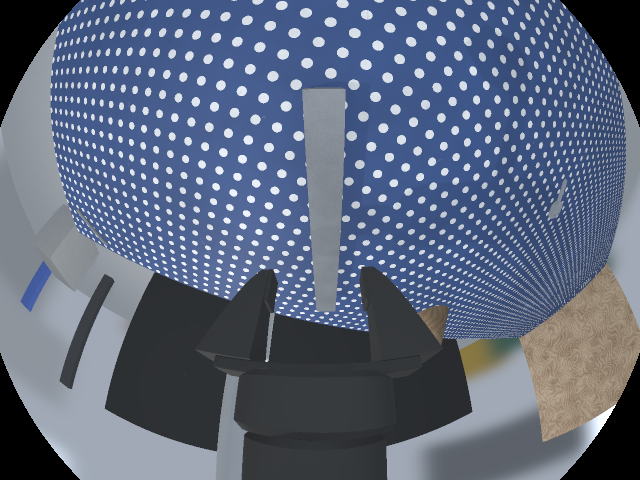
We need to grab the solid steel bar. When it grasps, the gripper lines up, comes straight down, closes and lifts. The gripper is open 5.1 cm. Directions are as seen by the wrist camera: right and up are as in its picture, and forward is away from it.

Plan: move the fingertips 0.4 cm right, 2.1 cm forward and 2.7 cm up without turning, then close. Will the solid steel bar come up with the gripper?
Yes

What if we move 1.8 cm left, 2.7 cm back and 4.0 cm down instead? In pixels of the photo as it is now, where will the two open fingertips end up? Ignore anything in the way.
(238, 353) and (331, 358)

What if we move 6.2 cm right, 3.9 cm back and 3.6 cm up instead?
(401, 207) and (487, 209)

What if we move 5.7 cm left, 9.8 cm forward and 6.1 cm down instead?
(247, 312) and (290, 313)

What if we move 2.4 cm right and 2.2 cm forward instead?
(315, 271) and (386, 267)

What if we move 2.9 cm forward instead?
(283, 269) and (352, 267)

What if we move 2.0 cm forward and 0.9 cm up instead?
(281, 259) and (355, 256)
